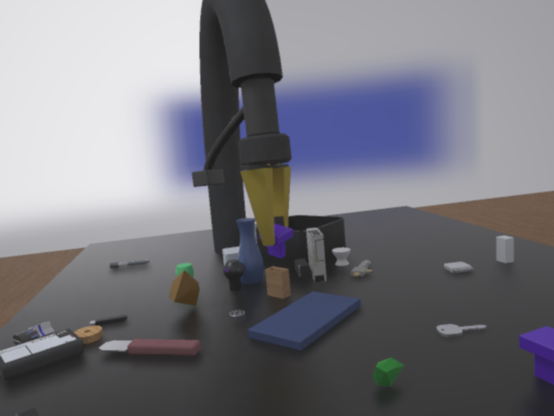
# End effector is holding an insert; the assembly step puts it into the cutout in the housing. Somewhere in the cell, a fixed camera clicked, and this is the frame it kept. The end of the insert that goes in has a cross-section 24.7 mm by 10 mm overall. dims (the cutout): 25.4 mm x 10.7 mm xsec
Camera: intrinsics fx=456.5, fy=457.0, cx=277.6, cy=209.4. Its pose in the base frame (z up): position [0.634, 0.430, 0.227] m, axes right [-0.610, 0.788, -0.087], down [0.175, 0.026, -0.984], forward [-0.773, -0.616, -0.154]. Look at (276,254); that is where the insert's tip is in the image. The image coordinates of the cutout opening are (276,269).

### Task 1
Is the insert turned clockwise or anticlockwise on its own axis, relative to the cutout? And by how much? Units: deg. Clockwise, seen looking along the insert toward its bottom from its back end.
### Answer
Unclear from this view: somewhere between 5.0° clockwise and 23.0° anticlockwise. A closer look or another angle would help.

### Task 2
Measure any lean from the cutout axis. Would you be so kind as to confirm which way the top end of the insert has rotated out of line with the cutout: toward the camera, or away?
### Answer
Toward

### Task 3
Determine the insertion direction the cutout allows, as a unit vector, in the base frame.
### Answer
[0.00, 0.00, -1.00]

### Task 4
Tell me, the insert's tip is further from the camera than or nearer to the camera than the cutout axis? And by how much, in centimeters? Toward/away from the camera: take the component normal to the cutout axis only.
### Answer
Unclear from this view: probably between 0.40 cm nearer and 1.80 cm further. A closer look or another angle would help.

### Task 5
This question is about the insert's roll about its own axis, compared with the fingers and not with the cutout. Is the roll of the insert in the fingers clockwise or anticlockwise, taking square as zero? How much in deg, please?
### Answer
Unclear from this view: somewhere between 29.0° clockwise and 1.0° clockwise. A closer look or another angle would help.

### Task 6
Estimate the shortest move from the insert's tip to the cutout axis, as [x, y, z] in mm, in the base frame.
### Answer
[3.4, 0.6, 0.0]

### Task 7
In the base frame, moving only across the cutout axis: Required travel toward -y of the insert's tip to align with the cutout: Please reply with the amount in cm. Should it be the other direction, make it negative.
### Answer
-0.06

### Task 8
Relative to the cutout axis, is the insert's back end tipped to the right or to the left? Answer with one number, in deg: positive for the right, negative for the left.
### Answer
3.5

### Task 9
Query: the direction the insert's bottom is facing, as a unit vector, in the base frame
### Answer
[-0.13, -0.18, -0.97]
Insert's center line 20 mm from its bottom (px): (276,242)
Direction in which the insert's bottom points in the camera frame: [0.02, 0.93, 0.36]
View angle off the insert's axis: 63.0°
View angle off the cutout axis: 73.8°
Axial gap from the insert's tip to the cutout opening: 2.10 cm
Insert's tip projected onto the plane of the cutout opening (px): (277,268)
